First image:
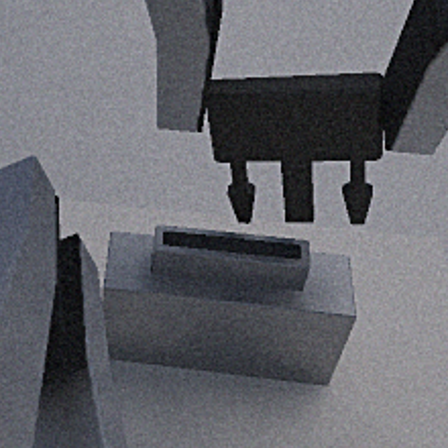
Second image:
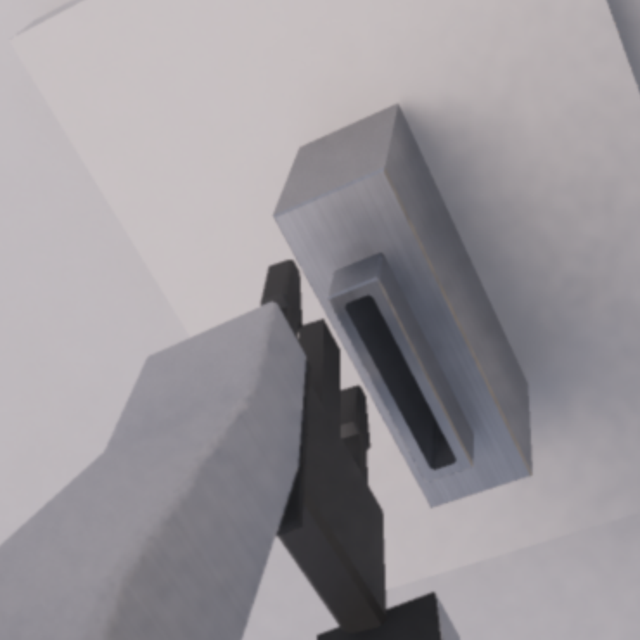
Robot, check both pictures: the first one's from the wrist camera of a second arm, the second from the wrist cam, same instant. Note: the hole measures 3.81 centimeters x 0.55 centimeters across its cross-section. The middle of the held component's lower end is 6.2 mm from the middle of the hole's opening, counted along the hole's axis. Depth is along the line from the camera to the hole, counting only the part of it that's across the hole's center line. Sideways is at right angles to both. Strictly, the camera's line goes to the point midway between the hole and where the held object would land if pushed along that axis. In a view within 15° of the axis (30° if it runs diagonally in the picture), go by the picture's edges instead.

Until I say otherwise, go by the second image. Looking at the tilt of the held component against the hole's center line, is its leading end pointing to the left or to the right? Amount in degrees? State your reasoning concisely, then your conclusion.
Leading end at (319, 335)
30 mm back along its center line: (317, 463)
If it were straight, that would be at (295, 430)
The difference has a component of 26.1 px to the right
At about 6.6 px/mm, that's 26.1 / 6.6 = 4.0 mm
Its rear end leans asin(4.0 / 30) = 8° that way, so its leading end points to the left
Answer: Left, 8 deg
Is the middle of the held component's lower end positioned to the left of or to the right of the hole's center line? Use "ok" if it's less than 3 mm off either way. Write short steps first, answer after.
Leading end at (319, 335), hole at (402, 386)
Gap along the axis ≈ 6.2 mm
Pushed straight in, it lands at (323, 319)
Its miss has a component of 89.7 px to the left
Scale that way ≈ 5.62 px/mm
Offset = 89.7 / 5.62 = 16.0 mm
Answer: Left
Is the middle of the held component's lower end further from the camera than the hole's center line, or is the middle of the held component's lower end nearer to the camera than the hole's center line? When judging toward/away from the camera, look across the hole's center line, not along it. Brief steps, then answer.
The second image: leading end at (319, 335), hole at (402, 386)
The first image: leading end at (300, 217), hole at (231, 244)
Let g be the gap along the axis, d the offset away from the second image's camera, and s the offset to the right in the second image
s ≈ -16.0 mm
In the second image it looks -6.9 mm out along the axis: 0.51 g + 0.86 d + 0.06 s = -6.9
In the first image it looks 16.5 mm across the axis (right is positive): -0.9 d - 0.43 s = 16.5
Solving: g = 6.4 mm, d = -10.7 mm
Answer: Nearer
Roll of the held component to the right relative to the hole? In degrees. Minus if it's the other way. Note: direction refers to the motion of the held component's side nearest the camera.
5
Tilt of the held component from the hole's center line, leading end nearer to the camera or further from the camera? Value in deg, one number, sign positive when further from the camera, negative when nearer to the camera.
-11
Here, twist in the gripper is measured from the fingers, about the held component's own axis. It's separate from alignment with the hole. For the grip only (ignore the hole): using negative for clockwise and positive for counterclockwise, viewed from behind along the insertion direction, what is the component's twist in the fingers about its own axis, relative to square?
-4°
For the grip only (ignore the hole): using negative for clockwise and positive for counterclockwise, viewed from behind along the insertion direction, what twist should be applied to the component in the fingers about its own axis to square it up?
4°
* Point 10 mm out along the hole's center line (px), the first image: (236, 221)
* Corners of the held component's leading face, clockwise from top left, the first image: (239, 211), (364, 212), (365, 224), (237, 223)
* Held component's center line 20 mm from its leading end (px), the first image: (296, 166)
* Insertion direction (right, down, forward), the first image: [0.02, 0.70, 0.72]
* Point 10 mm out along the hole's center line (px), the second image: (399, 415)
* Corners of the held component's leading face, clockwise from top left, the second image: (266, 266), (292, 257), (367, 398), (343, 405)
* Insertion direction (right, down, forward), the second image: [0.10, -0.54, 0.83]
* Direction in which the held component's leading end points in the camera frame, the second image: [0.00, -0.71, 0.71]
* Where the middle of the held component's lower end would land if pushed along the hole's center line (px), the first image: (295, 232)
